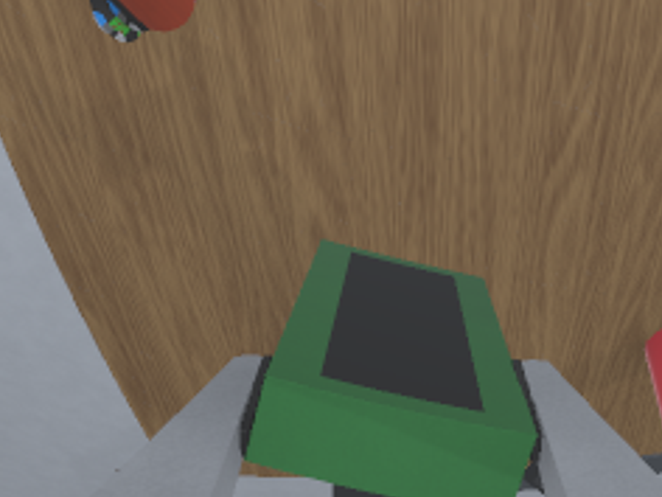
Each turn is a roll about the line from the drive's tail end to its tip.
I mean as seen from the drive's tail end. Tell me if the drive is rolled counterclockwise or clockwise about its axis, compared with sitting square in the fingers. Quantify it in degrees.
clockwise, 13°
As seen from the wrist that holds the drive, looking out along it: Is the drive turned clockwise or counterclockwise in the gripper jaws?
clockwise
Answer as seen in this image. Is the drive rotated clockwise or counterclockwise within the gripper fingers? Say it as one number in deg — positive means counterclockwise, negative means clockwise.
-13
